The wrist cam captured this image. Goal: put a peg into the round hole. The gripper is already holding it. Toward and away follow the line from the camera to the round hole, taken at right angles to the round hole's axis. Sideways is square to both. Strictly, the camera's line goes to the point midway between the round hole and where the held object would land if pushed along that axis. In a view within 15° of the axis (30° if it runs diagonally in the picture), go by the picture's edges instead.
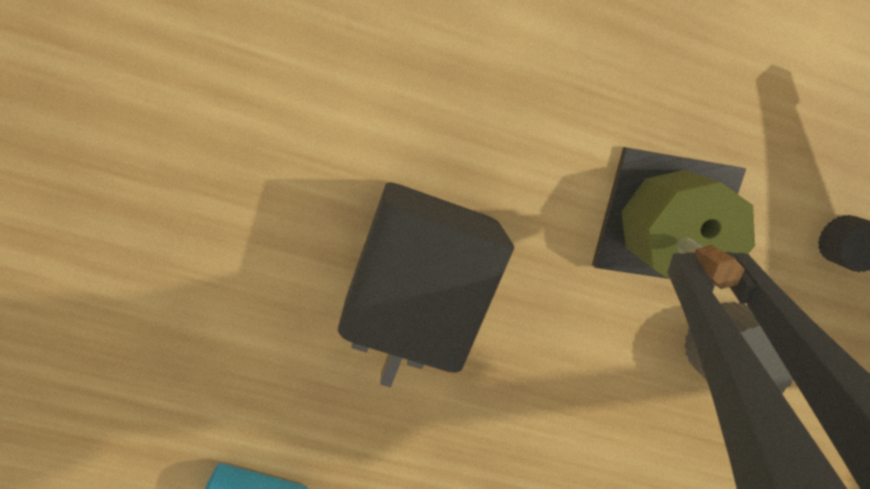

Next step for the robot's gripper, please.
Shift the peg 8.3 mm up in the image and 7.4 mm away from the camera. Then guide it straight in.
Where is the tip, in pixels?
(680, 242)
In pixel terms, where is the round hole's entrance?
(710, 229)
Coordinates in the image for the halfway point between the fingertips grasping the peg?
(705, 260)
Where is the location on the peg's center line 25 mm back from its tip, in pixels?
(719, 268)
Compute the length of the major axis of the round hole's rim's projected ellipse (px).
21 px
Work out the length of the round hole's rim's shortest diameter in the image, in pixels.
18 px
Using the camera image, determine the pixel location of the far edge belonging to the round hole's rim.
(718, 233)
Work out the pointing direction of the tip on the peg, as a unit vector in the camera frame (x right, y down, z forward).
[-0.02, -0.31, 0.95]
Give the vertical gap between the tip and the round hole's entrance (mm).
1.7 mm
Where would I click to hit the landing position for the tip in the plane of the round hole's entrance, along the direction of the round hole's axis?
(678, 240)
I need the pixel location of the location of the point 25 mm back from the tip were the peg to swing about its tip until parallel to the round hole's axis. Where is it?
(723, 267)
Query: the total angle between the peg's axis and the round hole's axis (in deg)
2°
